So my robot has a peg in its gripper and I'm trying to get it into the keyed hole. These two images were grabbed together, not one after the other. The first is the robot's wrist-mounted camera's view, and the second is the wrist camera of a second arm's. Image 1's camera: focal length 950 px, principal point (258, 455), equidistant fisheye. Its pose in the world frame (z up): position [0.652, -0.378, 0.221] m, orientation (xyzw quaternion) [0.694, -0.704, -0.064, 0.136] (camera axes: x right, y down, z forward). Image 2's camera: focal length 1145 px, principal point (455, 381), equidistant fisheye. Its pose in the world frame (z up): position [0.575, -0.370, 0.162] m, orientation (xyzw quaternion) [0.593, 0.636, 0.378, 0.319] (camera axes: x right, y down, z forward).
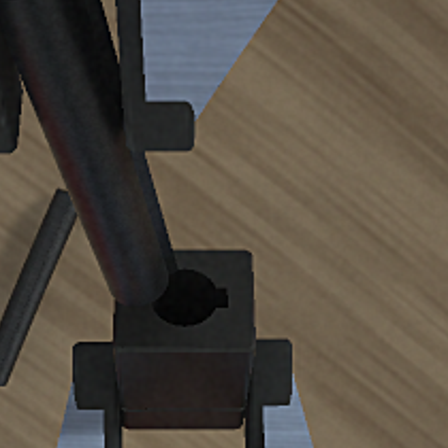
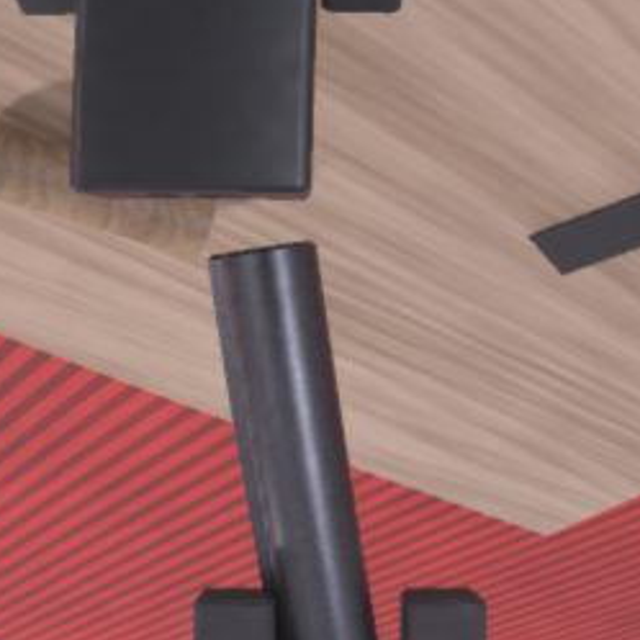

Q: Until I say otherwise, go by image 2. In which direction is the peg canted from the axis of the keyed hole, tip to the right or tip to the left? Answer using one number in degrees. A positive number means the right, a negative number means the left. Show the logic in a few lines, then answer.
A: Tip at (268, 246)
20 mm back along its center line: (309, 510)
If it were straight, that would be at (267, 513)
The difference has a component of 42.2 px to the right
At about 13.2 px/mm, that's 42.2 / 13.2 = 3.2 mm
Its tail end leans asin(3.2 / 20) = 9° that way, so its tip points to the left
Answer: -9

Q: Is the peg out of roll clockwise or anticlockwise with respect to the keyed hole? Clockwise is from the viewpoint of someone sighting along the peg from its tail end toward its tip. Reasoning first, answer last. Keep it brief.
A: Across its tip, its midline runs from (218, 254) to (319, 238)
Matched to the keyed hole, that would run from (213, 254) to (323, 238)
So it's rolled about 22° anticlockwise
Answer: anticlockwise
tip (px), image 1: (139, 281)
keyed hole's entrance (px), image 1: (184, 297)
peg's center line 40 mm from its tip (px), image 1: (49, 33)
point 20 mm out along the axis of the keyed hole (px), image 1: (187, 196)
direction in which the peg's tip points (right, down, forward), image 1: [0.08, 0.36, 0.93]
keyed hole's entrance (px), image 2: (197, 195)
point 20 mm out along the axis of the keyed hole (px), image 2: (197, 464)
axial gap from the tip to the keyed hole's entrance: 3.7 mm
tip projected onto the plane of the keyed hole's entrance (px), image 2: (269, 196)
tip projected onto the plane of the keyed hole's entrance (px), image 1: (140, 298)
